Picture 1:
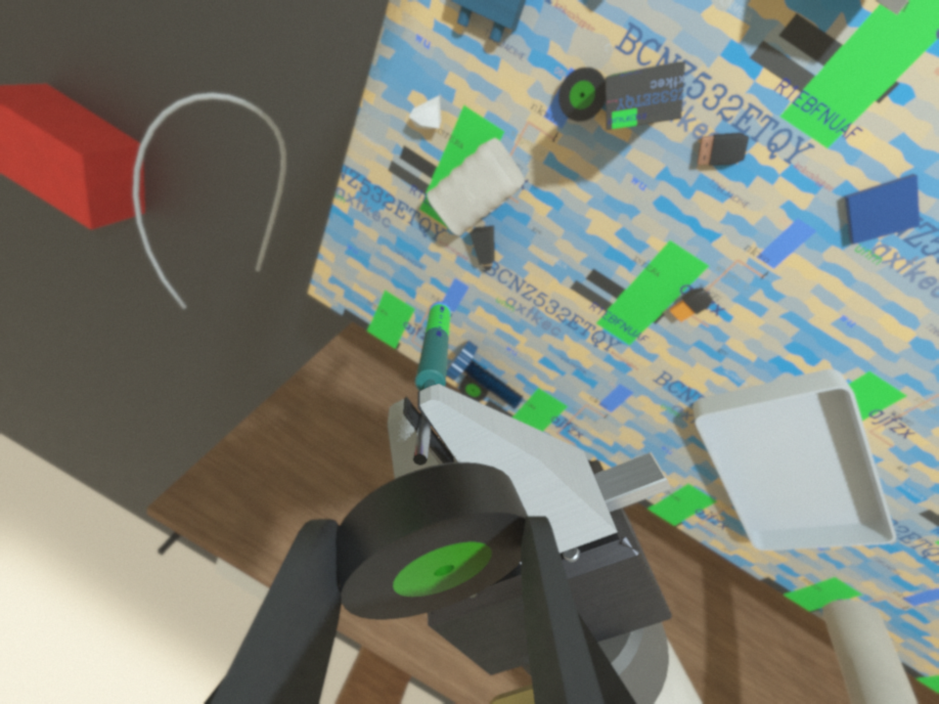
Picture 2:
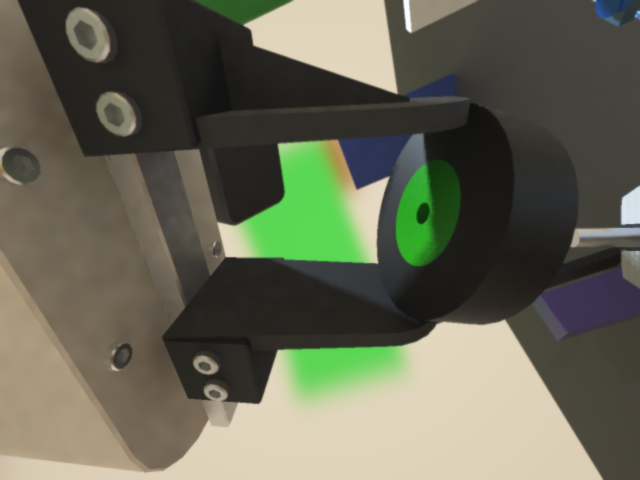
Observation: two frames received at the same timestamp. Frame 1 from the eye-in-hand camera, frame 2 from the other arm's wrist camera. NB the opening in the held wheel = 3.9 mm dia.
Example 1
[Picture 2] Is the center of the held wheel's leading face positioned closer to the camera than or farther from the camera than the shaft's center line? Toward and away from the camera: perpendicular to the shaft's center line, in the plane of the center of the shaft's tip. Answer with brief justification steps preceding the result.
Picture 2: leading end at (474, 223), shaft at (572, 237)
Picture 1: leading end at (429, 517), shaft at (420, 459)
Let g be the gap along the axis, d the offset away from picture 2's camera, and s the offset downward in picture 2
s ≈ -2.8 mm
In picture 2 it looks 13.7 mm out along the axis: 0.85 g + 0.53 d + 0.01 s = 13.7
In picture 1 it looks 10.9 mm out along the axis: 0.64 g - 0.63 d + 0.44 s = 10.9
Solving: g = 17.2 mm, d = -1.7 mm
=> Closer
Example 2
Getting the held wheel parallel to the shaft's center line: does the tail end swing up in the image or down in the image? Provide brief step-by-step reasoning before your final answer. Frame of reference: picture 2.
Leading end at (474, 223)
10 mm back along its center line: (426, 214)
If it were straight, that would be at (417, 223)
The difference has a component of 8.9 px up in the image
At about 5.53 px/mm, that's 8.9 / 5.53 = 1.6 mm
Its tail end leans asin(1.6 / 10) = 9° that way, so its leading end points down in the image
=> Down
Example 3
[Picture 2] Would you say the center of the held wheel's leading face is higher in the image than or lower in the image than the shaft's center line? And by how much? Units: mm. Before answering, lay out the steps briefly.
Leading end at (474, 223), shaft at (572, 237)
Gap along the axis ≈ 17.3 mm
Pushed straight on, it lands at (579, 221)
Its miss has a component of 16.1 px up in the image
Scale that way ≈ 5.65 px/mm
Offset = 16.1 / 5.65 = 2.8 mm
=> Higher, 2.8 mm
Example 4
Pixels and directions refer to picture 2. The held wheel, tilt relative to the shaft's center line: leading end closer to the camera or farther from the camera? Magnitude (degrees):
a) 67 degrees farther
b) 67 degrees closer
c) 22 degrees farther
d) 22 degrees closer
c
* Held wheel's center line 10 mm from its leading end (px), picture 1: (443, 566)
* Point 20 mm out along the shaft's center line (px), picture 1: (410, 527)
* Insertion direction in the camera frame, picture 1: [-0.02, -0.43, 0.90]
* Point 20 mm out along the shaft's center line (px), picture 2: (455, 238)
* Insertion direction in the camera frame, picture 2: [0.99, -0.01, -0.15]
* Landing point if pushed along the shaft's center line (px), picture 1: (434, 460)
